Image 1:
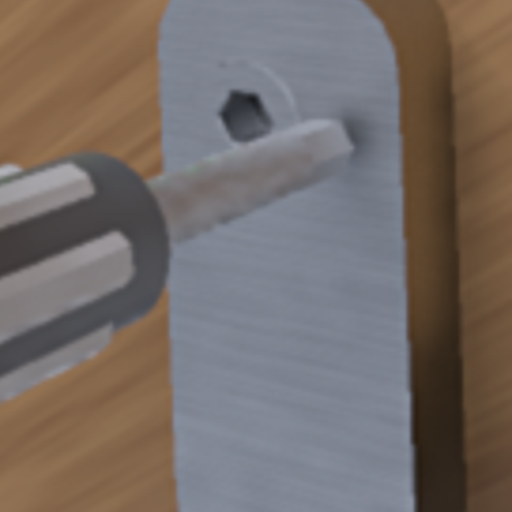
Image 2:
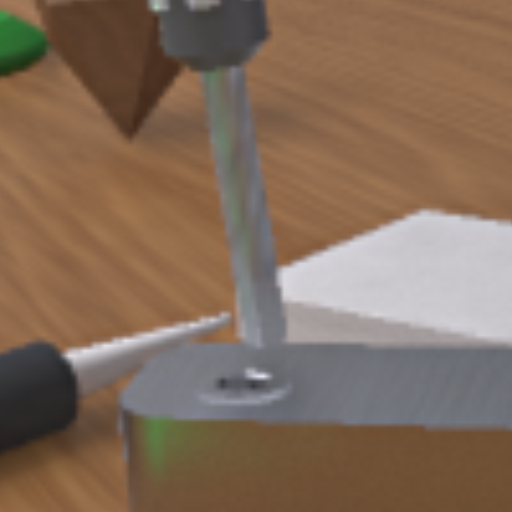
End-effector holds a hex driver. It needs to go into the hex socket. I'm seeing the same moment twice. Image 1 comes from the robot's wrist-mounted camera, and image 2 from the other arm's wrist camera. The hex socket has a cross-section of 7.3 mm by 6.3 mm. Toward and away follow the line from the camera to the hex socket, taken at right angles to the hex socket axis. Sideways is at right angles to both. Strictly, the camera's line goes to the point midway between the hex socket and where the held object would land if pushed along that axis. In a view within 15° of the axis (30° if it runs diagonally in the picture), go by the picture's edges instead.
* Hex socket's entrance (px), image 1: (243, 119)
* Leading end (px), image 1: (329, 144)
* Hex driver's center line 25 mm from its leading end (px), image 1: (214, 191)
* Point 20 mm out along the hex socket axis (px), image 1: (155, 166)
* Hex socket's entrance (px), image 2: (242, 381)
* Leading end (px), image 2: (267, 341)
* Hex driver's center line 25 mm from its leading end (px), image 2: (239, 176)
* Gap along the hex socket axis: 2 mm
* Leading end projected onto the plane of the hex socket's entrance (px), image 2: (268, 352)
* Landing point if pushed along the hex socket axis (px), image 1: (335, 140)

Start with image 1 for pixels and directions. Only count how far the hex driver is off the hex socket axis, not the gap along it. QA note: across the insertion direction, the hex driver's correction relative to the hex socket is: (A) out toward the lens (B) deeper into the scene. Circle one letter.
B

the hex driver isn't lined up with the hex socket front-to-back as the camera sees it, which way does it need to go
back, away from the camera

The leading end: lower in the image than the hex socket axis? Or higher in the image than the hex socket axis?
Lower

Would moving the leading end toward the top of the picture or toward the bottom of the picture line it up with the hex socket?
Up

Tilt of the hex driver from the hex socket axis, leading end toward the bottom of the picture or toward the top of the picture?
Down

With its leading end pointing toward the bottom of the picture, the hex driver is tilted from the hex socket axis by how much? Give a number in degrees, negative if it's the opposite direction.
5

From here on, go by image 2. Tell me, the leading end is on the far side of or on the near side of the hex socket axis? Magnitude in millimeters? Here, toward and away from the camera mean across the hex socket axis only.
11 mm to the far side

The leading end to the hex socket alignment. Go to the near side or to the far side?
Near side
